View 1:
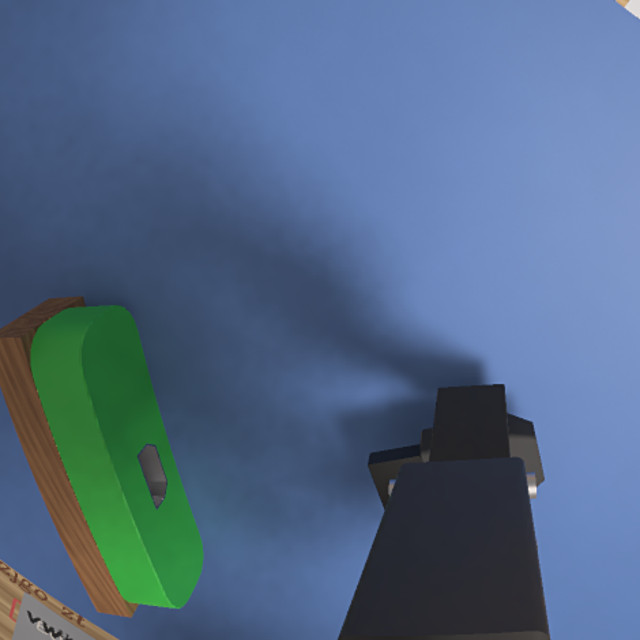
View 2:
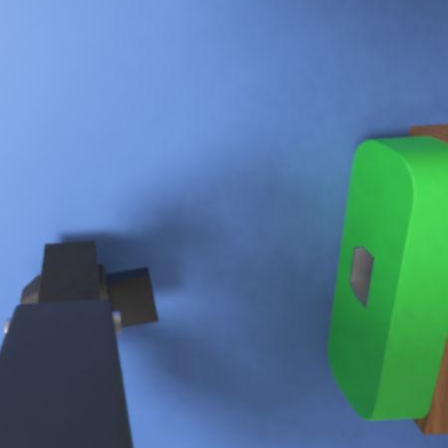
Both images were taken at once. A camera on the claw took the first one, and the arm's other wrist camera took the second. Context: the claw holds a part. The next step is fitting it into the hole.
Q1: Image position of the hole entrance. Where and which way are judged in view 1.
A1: [154, 473]
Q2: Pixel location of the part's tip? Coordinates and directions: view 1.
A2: [378, 481]
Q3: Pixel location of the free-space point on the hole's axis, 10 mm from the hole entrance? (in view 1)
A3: [183, 474]
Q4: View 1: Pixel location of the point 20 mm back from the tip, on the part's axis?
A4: [452, 468]
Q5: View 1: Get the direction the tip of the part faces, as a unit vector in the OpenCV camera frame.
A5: [-0.98, 0.21, 0.04]
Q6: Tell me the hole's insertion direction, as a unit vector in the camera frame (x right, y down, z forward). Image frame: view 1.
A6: [-1.00, 0.07, 0.02]
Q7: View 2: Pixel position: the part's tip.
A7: [152, 290]
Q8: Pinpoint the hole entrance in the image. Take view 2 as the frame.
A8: [360, 273]
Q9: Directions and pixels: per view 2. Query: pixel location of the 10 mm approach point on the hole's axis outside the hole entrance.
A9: [330, 275]
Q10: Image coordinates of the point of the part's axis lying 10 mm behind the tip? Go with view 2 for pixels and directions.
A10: [122, 296]
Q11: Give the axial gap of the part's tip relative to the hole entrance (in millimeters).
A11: 68.8
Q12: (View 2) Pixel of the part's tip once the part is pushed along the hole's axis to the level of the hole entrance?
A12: [364, 278]
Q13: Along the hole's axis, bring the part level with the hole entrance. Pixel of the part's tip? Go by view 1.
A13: [150, 478]
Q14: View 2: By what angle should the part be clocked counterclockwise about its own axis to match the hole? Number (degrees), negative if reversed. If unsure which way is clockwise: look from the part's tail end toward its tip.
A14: -2
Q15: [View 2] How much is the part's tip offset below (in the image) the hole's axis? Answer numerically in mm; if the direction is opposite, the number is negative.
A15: 1.5
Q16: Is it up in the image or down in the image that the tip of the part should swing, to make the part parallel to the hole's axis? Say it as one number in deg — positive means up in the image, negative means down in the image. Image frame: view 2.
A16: -6
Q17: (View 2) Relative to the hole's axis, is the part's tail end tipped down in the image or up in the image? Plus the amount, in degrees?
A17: 6° down
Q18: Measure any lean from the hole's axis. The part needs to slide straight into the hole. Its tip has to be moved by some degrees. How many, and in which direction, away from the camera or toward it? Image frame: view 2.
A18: 6 degrees, away from the camera.
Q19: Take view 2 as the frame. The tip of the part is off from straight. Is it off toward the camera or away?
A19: toward
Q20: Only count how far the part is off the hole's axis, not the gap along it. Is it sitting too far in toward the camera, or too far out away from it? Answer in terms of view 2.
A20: Too far in toward the camera
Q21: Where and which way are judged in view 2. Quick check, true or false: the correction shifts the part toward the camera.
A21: False
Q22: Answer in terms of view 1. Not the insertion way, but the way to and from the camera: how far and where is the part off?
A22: 2.1 mm too close to the camera
